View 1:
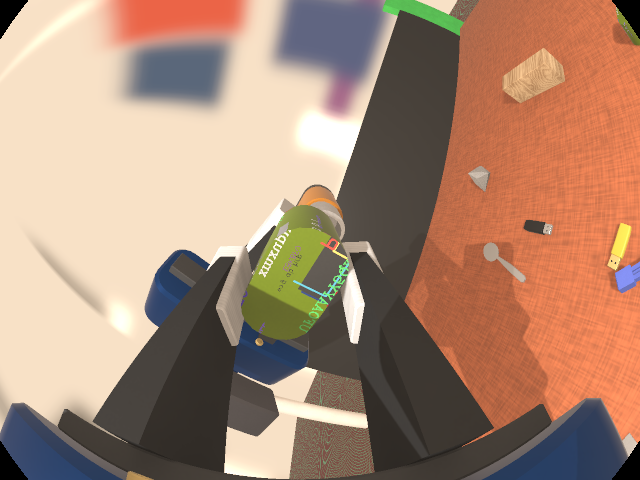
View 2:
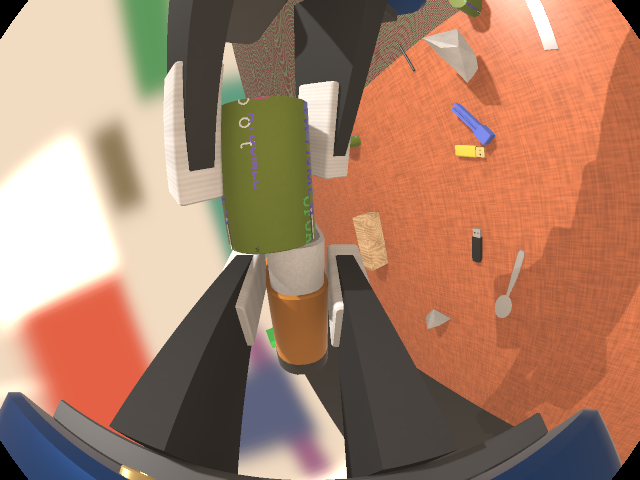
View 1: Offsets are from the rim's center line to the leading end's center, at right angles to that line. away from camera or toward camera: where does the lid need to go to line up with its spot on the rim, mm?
toward camera, 0.8 mm
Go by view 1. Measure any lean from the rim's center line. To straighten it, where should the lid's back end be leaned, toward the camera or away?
It should be leaned away from the camera.
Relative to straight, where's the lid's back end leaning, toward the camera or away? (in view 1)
It's leaning toward the camera.
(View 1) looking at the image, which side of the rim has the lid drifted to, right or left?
left
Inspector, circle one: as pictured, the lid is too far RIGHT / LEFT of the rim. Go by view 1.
Left
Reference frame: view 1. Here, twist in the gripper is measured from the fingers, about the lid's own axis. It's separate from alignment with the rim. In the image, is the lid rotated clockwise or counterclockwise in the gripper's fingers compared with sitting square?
clockwise
